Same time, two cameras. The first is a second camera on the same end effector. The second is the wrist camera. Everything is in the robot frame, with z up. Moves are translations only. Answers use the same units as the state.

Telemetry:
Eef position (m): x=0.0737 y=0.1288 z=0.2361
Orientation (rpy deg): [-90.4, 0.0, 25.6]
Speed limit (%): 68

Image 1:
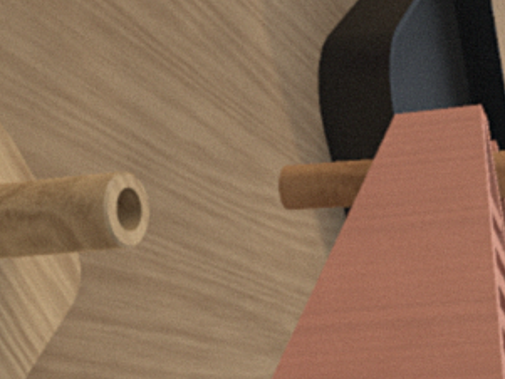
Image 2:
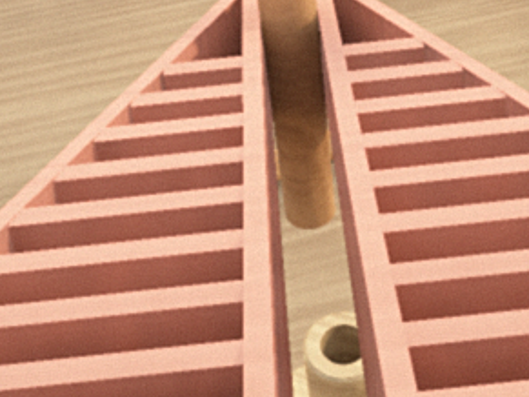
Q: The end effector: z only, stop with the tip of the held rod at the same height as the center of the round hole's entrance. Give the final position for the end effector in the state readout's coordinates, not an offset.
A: x=0.0737 y=0.1288 z=0.2127
